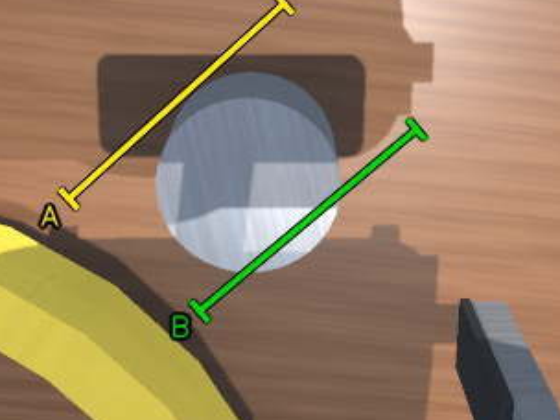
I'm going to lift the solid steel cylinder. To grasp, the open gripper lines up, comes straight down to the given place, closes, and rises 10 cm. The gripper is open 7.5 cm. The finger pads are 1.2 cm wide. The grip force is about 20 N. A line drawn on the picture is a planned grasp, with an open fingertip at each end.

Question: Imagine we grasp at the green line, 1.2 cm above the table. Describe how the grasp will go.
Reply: It slips out as the fingers close.
